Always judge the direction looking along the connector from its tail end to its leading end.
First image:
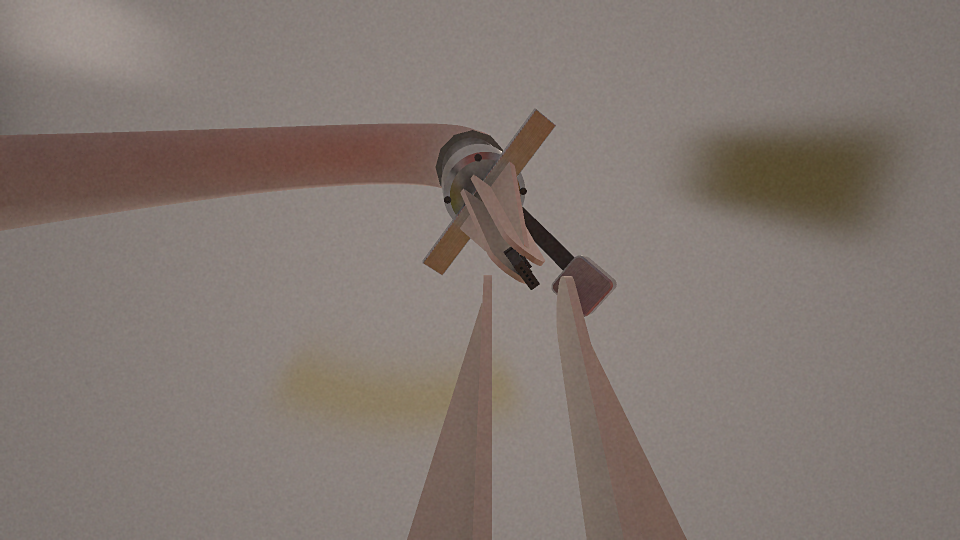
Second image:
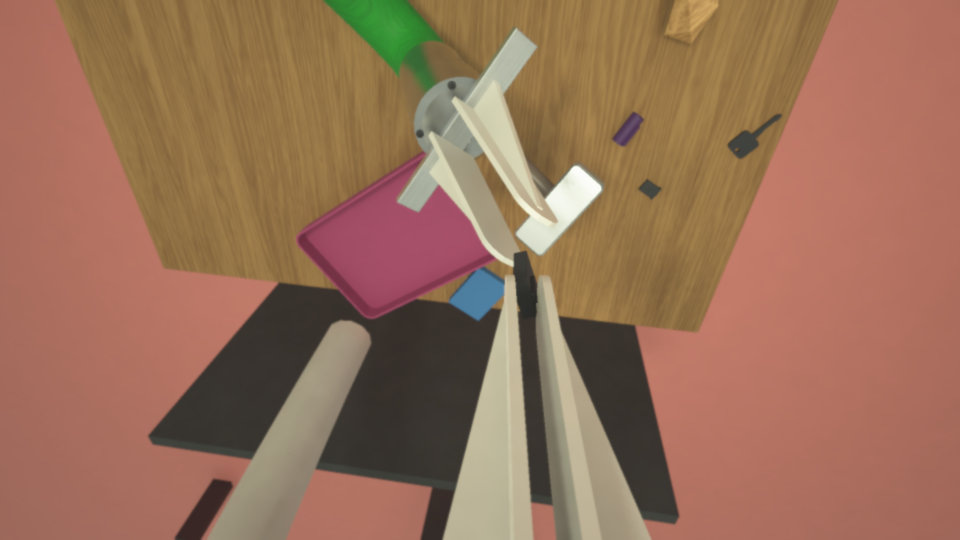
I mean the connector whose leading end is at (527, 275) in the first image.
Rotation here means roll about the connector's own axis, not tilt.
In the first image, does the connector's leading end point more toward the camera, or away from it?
Toward

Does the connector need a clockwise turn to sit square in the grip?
Yes

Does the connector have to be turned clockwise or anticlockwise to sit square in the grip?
Clockwise
